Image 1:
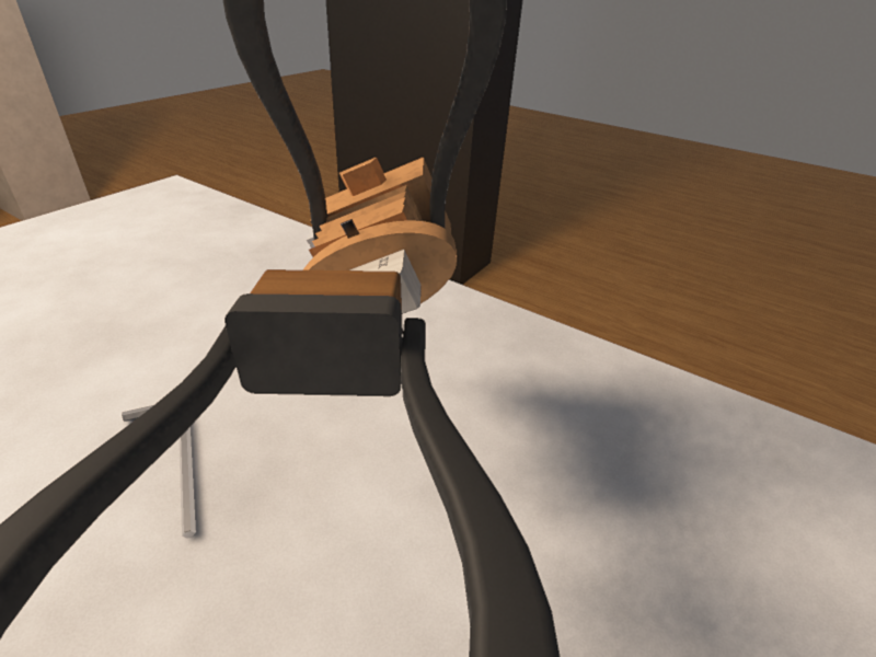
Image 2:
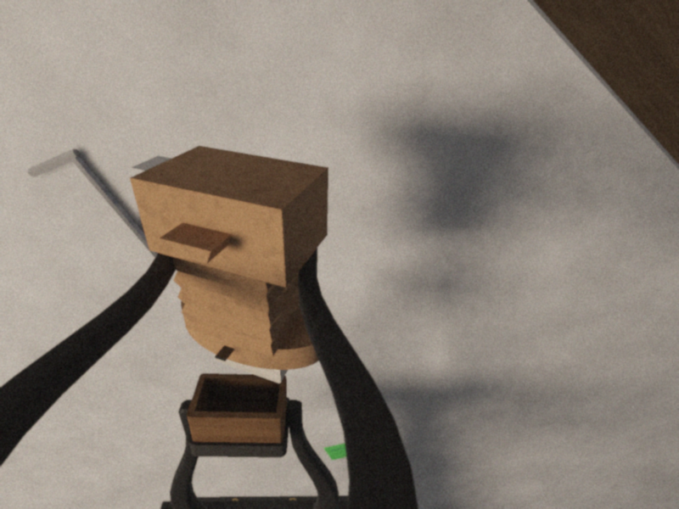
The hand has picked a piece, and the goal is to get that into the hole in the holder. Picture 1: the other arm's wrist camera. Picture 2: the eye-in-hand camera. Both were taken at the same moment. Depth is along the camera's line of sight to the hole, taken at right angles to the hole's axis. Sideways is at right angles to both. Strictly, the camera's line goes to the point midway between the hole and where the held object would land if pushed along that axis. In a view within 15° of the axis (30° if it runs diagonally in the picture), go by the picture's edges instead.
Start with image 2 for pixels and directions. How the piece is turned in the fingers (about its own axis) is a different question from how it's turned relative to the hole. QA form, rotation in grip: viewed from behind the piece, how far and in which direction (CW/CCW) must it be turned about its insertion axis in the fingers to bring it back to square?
22.2° CCW
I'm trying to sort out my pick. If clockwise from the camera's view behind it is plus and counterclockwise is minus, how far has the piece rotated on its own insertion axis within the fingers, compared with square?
22.2°
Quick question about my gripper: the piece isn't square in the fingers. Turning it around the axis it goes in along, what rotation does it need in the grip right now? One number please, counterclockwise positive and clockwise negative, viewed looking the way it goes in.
22.2°
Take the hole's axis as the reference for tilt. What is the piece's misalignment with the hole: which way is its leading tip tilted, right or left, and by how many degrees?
Right, 1.9 degrees
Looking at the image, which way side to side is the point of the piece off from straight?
Right
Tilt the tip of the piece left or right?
Left
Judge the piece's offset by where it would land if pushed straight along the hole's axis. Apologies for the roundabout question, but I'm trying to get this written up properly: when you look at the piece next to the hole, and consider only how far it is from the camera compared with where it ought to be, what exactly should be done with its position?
Move it closer to the camera
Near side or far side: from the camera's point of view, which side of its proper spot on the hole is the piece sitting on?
Far side
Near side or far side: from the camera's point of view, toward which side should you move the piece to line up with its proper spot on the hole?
Near side
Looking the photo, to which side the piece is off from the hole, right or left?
Right
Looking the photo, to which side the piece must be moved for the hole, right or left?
Left
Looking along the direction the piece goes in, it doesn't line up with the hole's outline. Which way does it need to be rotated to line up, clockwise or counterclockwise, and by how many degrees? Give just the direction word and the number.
counterclockwise 22.2
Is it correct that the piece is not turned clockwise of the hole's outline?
No
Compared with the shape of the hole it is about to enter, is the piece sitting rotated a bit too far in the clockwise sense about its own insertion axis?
Yes
